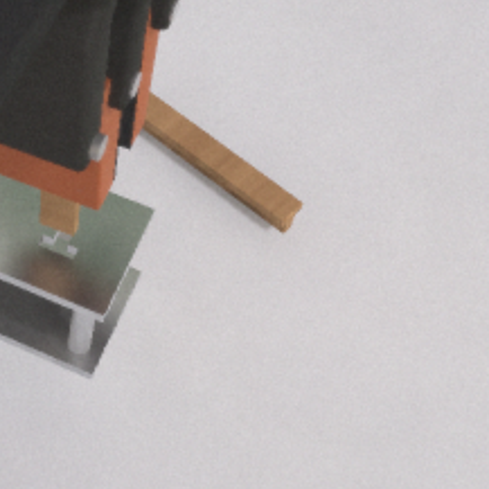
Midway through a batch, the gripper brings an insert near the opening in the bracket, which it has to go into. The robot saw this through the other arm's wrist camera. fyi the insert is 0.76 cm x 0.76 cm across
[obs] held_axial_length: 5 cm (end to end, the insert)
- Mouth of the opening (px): [62, 237]
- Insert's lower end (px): [63, 217]
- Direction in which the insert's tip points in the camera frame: [0.02, 0.67, 0.75]
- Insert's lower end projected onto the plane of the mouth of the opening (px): [61, 234]

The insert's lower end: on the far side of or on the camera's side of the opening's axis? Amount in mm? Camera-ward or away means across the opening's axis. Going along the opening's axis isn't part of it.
1 mm to the far side

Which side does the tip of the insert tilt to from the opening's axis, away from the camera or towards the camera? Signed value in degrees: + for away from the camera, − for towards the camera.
-1
